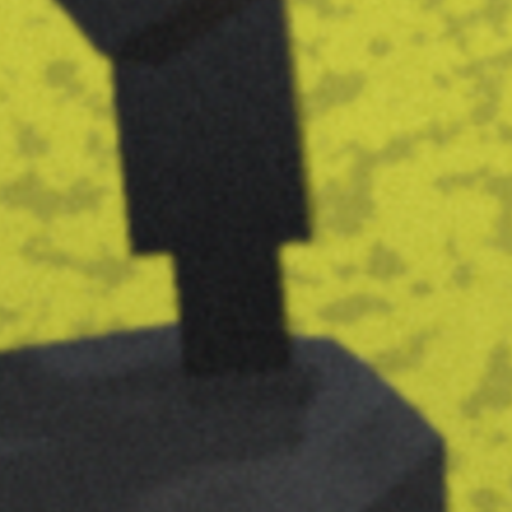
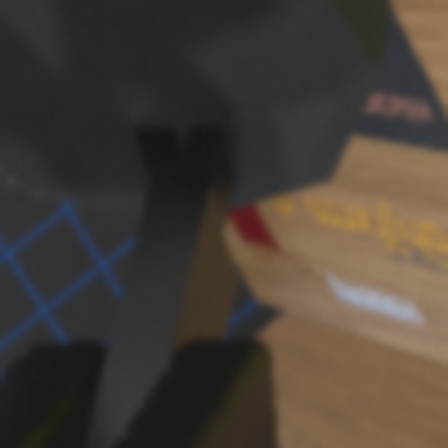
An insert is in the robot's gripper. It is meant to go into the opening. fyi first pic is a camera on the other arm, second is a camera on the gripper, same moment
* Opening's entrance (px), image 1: [247, 396]
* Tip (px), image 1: [240, 367]
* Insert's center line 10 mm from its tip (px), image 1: [218, 182]
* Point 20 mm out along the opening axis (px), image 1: [218, 2]
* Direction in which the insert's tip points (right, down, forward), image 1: [0.06, 0.97, 0.24]
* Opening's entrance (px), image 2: [162, 158]
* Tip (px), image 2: [213, 152]
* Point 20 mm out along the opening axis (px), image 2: [99, 422]
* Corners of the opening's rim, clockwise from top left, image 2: [133, 127], [175, 127], [191, 188], [150, 188]
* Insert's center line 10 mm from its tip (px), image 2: [185, 272]
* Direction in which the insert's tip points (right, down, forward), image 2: [0.02, -0.65, 0.76]
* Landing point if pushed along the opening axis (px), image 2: [214, 149]
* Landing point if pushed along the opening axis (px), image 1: [240, 371]
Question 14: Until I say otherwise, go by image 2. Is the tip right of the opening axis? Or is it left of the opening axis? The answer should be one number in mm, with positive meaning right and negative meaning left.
+3
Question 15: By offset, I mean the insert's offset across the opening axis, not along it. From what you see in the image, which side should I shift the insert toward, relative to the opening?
The left
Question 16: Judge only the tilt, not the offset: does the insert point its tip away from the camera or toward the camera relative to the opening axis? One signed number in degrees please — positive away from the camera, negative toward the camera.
+2
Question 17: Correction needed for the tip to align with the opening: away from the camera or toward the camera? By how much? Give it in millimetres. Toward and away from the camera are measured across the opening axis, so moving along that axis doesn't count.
Away, 2 mm
